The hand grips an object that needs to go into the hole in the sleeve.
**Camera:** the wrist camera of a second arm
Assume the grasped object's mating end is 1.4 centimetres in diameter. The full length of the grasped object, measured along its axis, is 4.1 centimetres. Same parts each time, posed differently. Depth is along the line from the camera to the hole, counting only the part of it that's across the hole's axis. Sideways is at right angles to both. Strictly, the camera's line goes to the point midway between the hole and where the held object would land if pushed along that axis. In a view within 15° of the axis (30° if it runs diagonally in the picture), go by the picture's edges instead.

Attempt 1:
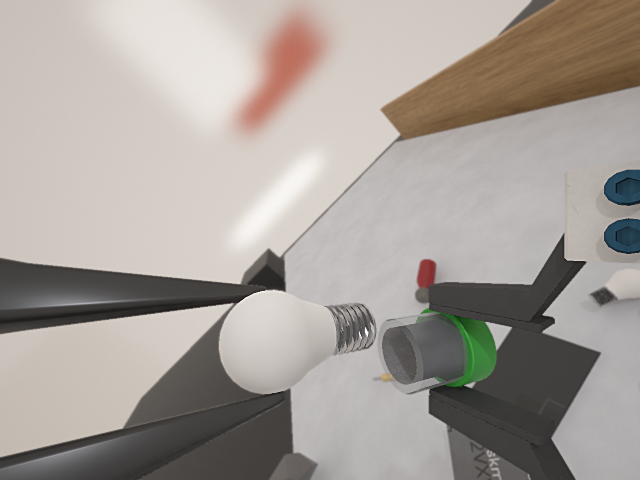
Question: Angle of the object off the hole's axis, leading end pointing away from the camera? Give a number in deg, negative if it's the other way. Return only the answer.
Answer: 8

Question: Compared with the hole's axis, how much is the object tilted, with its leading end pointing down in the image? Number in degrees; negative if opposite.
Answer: 0

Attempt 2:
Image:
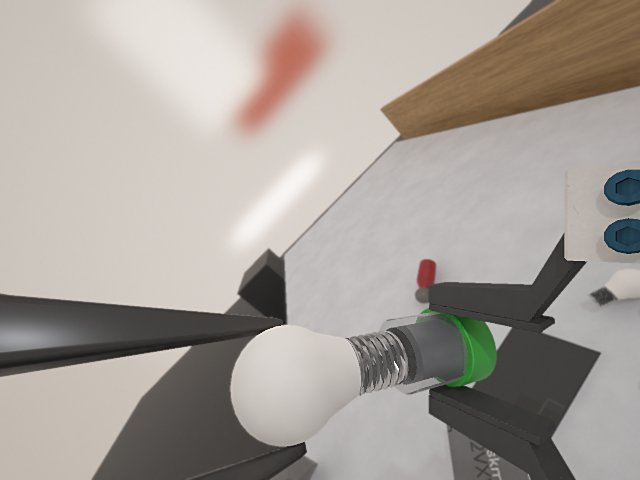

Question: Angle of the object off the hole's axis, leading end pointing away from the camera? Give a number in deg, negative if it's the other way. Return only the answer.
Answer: 0

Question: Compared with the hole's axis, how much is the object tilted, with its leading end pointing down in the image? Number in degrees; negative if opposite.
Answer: 0

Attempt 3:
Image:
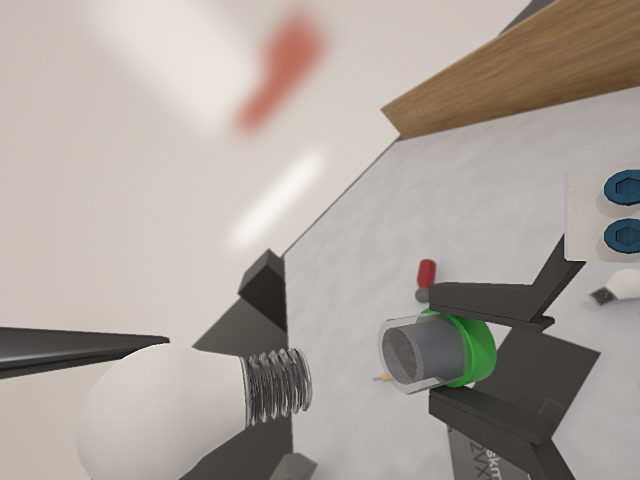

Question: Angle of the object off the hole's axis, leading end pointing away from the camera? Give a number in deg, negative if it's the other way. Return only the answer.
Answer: 0

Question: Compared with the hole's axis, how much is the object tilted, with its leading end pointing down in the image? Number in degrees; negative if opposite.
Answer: 0

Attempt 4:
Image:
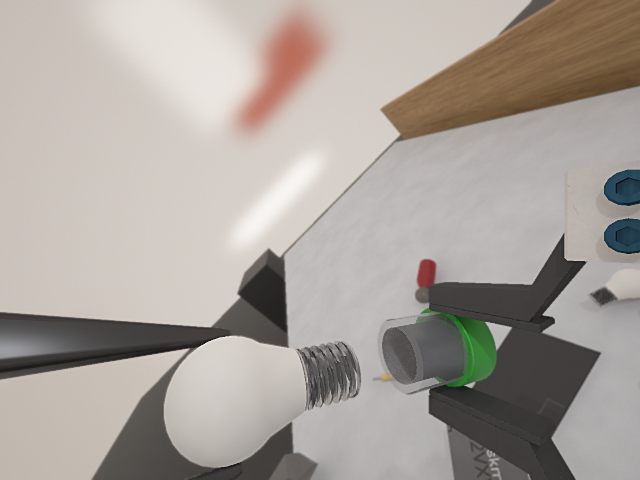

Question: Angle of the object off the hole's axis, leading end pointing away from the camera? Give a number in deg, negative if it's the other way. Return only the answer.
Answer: 0

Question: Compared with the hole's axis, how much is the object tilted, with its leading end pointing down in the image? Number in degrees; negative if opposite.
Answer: 0

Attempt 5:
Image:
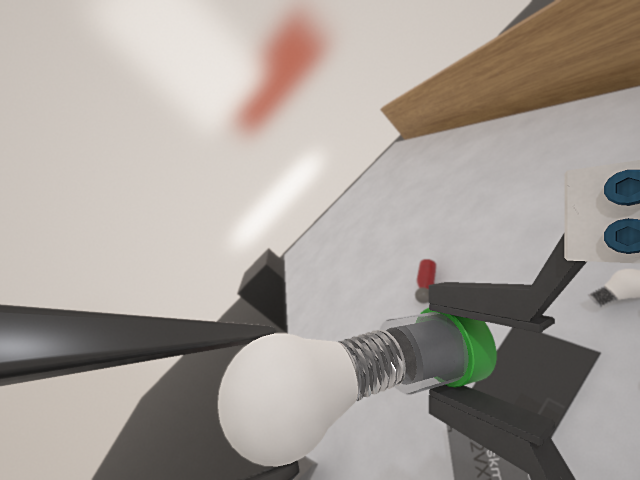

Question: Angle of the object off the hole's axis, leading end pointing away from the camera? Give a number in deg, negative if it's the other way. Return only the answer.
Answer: 1

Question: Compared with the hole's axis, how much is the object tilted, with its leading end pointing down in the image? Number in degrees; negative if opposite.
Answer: -5

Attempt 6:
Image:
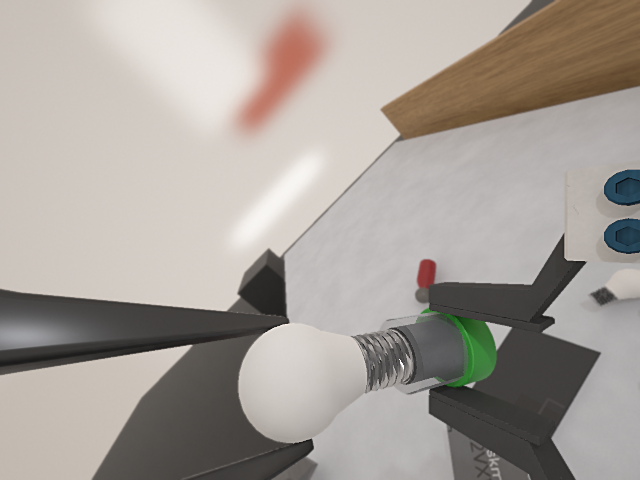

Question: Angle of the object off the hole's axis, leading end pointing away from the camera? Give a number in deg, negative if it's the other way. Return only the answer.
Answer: 0

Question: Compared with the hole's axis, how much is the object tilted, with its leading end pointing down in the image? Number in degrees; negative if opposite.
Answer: 0

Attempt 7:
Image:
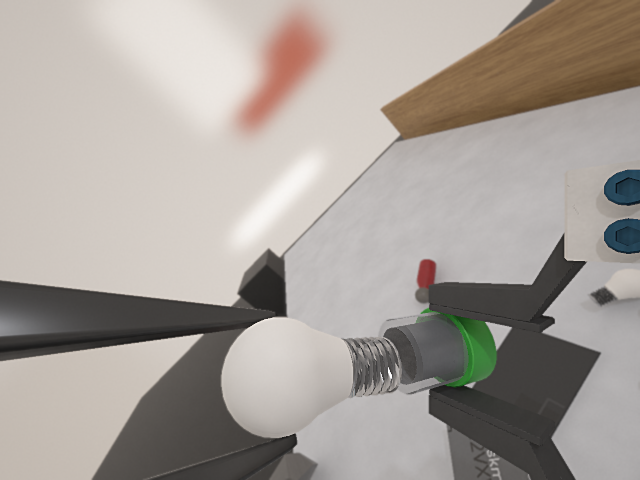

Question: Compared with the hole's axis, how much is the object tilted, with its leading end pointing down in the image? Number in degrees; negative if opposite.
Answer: 7

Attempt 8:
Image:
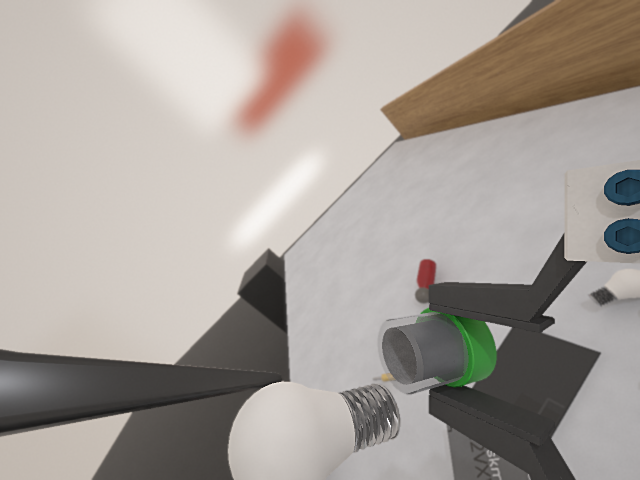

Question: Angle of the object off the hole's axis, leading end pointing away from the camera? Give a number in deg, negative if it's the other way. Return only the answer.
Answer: 3

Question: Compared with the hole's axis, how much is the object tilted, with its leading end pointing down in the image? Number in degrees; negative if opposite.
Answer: 1
